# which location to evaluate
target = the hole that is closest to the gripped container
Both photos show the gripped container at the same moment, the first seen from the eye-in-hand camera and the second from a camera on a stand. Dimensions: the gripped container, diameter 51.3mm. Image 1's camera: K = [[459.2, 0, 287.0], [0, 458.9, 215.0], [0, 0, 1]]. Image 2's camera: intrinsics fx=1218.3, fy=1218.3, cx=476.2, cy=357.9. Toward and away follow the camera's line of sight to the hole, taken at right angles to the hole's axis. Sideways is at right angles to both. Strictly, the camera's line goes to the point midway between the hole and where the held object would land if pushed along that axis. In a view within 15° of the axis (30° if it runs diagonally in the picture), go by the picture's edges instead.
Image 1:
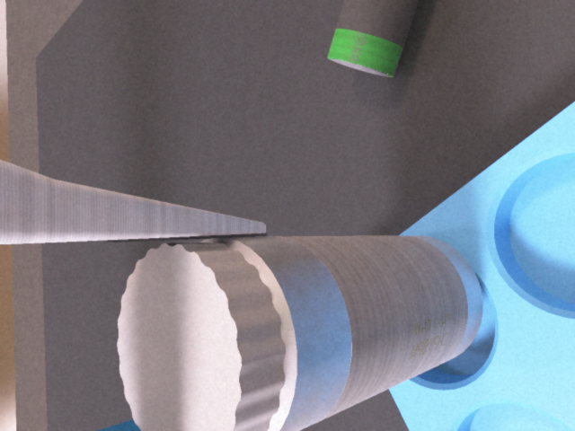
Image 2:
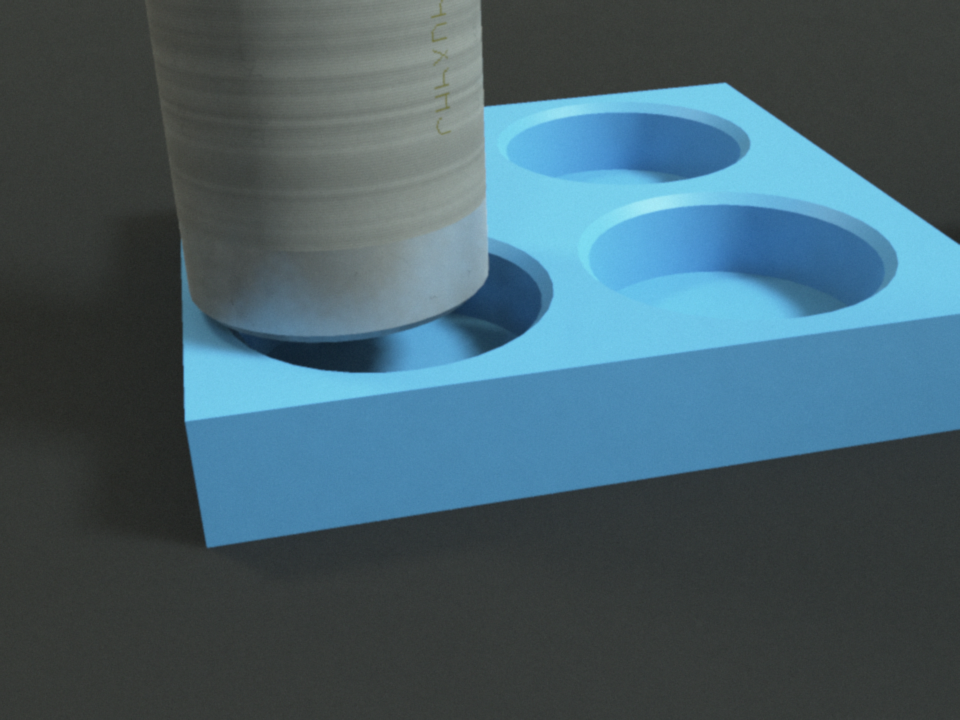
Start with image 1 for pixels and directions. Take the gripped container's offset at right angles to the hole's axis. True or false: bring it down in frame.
True
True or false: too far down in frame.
False
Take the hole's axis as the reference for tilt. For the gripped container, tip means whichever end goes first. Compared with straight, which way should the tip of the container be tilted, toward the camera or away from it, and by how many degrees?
Toward the camera, 3°
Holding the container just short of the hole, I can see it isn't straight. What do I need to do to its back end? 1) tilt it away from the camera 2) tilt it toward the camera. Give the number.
1
